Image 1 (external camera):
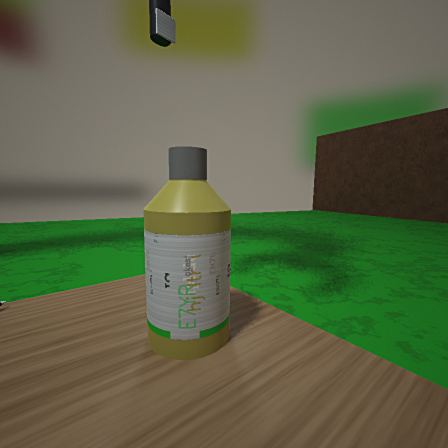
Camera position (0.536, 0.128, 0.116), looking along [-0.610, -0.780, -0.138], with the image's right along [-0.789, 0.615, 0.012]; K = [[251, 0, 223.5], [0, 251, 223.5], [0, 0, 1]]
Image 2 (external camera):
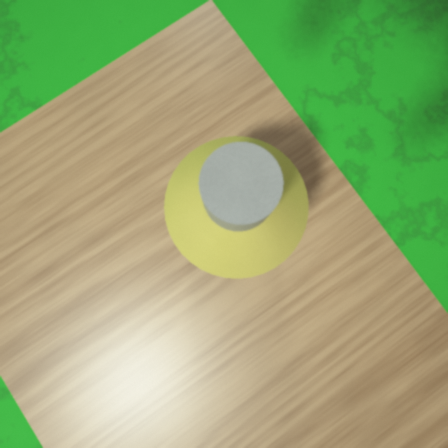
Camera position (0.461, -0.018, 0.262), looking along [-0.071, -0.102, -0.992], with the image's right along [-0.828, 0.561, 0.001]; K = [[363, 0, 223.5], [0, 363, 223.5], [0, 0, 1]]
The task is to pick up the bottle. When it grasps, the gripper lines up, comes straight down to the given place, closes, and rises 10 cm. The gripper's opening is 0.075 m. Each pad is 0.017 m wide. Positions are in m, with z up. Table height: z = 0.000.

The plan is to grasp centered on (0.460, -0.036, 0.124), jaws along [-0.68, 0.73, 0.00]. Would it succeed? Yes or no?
No
